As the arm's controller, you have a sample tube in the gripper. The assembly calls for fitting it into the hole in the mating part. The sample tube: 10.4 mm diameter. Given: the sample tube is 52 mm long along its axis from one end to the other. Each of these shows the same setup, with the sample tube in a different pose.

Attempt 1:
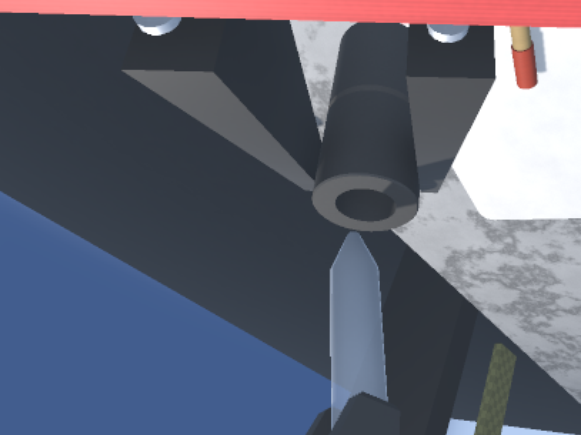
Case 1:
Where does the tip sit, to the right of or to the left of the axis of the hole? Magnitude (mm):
Left, 2.1 mm
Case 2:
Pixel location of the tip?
x=353, y=234
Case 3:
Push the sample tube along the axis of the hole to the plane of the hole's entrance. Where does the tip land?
x=355, y=218

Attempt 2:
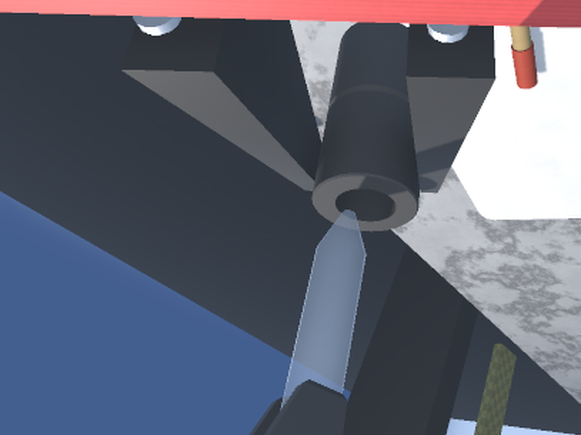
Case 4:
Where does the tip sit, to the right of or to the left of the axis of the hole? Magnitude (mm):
Left, 3.5 mm
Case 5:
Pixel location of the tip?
x=349, y=212
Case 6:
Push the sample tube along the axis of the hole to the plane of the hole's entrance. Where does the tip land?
x=350, y=202

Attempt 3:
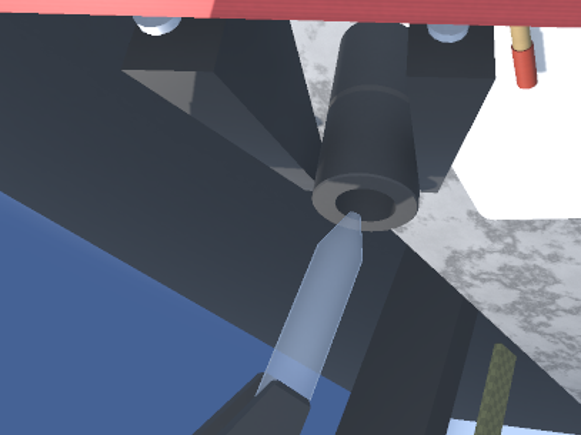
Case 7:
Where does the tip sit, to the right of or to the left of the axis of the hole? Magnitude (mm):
Left, 2.2 mm
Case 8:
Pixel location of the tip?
x=355, y=214
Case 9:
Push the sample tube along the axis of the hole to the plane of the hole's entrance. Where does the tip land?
x=355, y=210

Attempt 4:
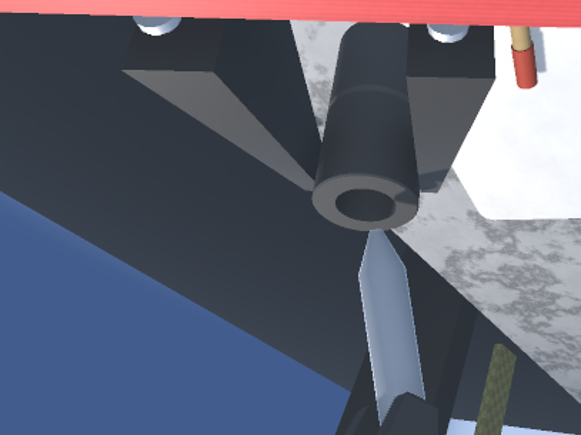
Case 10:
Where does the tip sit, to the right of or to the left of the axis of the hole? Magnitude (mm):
Right, 2.7 mm
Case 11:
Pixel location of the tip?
x=375, y=229
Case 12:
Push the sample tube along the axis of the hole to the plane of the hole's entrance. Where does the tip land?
x=377, y=208

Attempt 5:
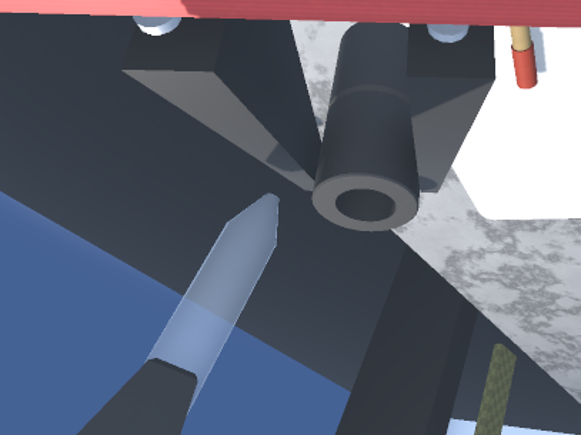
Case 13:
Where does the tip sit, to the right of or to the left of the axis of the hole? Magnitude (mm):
Left, 19.7 mm
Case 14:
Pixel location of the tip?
x=273, y=196
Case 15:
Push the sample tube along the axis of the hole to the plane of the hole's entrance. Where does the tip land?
x=275, y=186

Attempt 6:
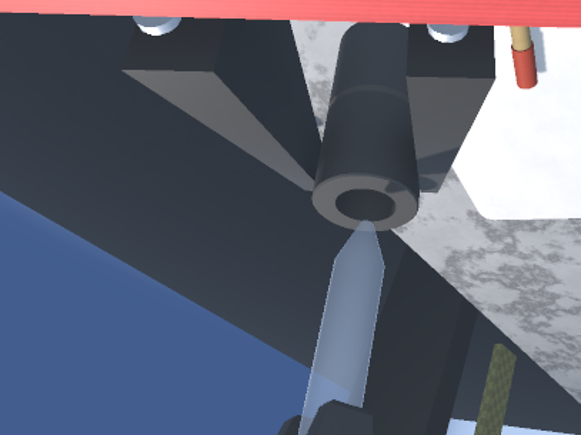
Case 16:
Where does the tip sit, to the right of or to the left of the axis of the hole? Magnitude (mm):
Right, 0.7 mm
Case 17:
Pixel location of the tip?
x=367, y=222
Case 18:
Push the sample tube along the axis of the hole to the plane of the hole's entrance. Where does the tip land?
x=369, y=201

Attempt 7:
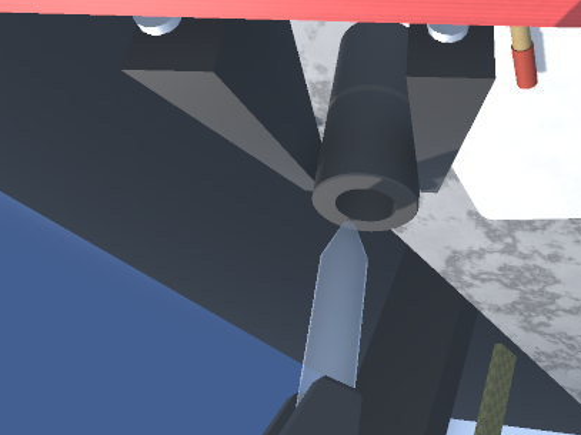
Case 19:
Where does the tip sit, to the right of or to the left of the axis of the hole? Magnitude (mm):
Left, 3.3 mm
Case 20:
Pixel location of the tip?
x=349, y=223
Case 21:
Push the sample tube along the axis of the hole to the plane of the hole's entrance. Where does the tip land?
x=349, y=219

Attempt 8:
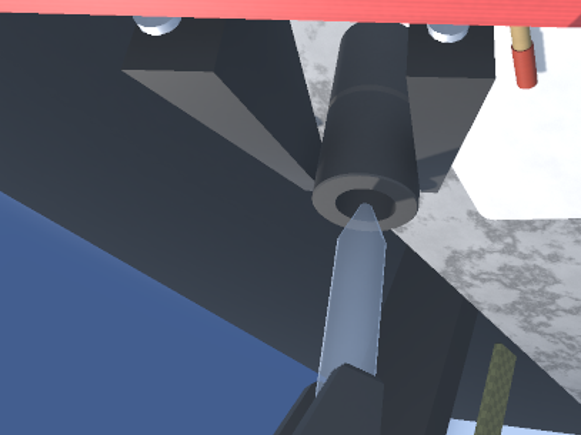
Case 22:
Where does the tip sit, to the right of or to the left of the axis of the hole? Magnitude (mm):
0.0 mm
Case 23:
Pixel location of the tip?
x=365, y=206
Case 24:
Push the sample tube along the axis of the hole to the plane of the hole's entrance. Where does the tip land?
x=365, y=205
